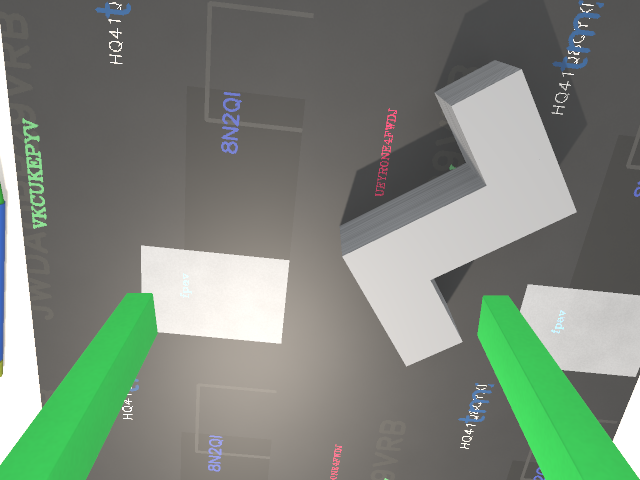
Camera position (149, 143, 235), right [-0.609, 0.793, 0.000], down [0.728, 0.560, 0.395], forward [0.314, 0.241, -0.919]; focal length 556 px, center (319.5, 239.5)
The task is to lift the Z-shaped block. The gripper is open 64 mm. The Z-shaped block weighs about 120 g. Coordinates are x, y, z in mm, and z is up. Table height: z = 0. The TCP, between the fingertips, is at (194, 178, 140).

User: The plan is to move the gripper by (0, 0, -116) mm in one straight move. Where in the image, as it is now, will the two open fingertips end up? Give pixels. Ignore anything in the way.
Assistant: (236, 159) and (401, 160)

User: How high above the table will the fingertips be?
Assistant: 23 mm

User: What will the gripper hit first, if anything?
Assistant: Nothing

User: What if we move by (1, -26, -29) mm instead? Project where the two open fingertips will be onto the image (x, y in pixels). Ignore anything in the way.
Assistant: (91, 194) and (365, 196)

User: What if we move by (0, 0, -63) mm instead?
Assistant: (212, 206) and (424, 207)

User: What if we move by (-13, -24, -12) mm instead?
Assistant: (104, 173) and (425, 175)

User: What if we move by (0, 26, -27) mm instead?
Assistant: (274, 313) and (527, 315)

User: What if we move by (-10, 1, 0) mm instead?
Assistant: (186, 282) and (519, 284)

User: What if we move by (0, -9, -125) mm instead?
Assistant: (220, 139) and (380, 141)
